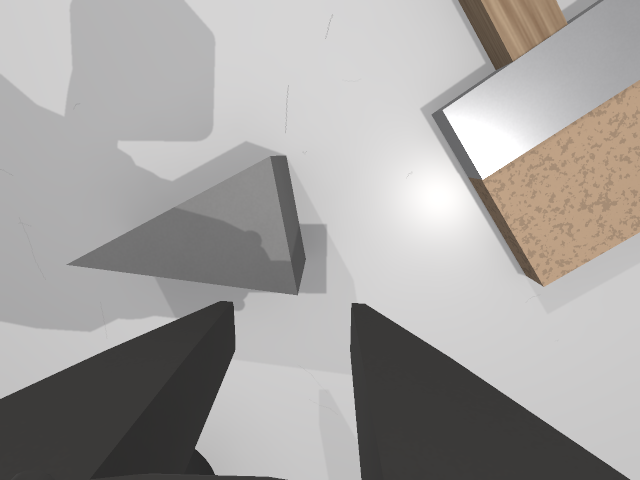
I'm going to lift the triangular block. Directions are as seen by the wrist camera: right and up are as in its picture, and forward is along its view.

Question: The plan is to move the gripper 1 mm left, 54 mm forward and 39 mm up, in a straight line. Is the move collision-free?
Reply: No
